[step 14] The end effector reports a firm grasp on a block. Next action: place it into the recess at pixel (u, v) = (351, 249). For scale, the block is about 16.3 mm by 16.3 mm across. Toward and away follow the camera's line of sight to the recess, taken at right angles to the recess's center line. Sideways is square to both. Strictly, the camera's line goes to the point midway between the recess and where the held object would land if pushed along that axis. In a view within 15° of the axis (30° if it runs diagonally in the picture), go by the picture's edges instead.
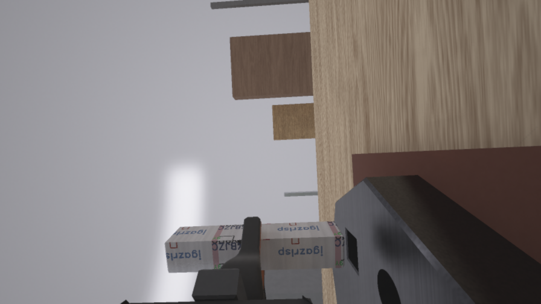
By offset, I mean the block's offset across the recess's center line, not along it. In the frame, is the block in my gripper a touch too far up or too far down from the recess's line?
up
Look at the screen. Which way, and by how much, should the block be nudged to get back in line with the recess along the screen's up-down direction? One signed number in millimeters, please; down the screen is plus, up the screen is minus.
+3.7 mm
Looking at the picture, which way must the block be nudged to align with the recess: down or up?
Down
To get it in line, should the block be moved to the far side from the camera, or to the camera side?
To the far side from the camera, 18.8 mm.
